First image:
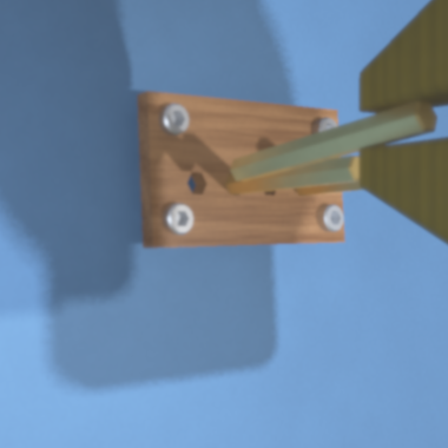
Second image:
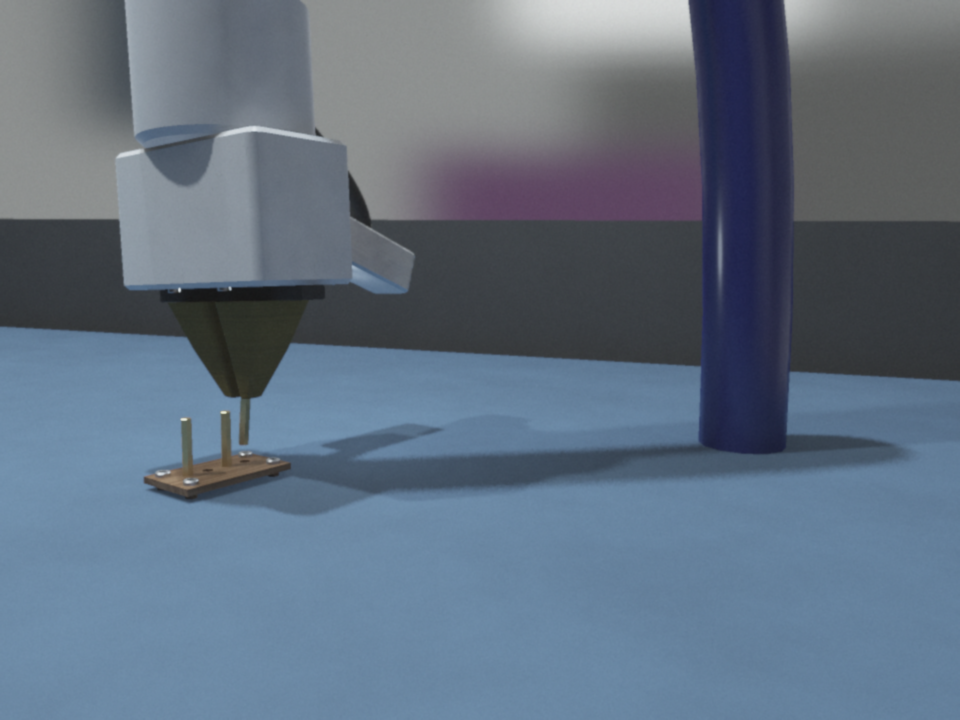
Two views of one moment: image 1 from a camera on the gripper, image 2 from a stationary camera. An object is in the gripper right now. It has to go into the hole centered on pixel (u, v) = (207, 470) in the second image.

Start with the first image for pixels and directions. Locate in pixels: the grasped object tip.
(238, 170)

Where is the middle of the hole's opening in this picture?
(269, 185)

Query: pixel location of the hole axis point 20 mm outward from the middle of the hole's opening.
(370, 173)

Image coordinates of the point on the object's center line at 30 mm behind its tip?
(425, 116)

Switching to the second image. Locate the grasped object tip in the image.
(243, 444)

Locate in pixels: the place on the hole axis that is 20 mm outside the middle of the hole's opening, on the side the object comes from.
(206, 425)

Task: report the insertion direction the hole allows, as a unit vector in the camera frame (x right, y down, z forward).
[-0.02, 0.99, 0.13]

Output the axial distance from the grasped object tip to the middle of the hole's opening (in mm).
8.4 mm

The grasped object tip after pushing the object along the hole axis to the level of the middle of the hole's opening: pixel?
(243, 462)

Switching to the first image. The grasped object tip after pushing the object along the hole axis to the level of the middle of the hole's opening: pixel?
(203, 176)

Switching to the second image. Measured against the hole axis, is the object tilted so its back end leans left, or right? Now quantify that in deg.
right, 4°

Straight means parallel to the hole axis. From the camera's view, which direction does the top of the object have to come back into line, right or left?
Left

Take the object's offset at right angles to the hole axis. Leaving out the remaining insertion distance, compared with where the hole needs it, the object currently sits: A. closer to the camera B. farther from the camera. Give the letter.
B

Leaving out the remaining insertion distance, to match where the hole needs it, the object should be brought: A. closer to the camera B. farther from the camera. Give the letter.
A

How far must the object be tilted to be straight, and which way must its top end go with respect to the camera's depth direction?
5 degrees, top end away from the camera

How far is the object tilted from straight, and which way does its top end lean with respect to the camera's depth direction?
5 degrees, top end toward the camera
